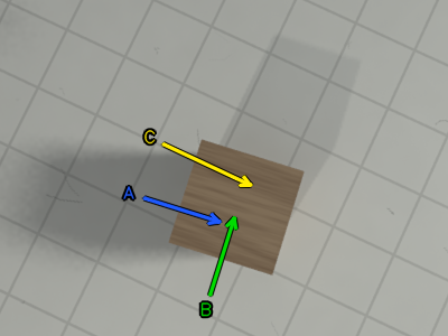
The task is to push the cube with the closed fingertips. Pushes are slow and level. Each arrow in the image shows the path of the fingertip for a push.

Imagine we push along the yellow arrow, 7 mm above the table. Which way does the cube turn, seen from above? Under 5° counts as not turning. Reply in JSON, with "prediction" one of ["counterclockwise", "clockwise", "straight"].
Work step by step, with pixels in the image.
The push goes from (163, 144) to (250, 184).
In the image, it goes mostly right.
The center of mass is at (239, 205).
The push's line passes above the center of mass.
Pushing right, above the center of mass, turns it clockwise.
Answer: {"prediction": "clockwise"}
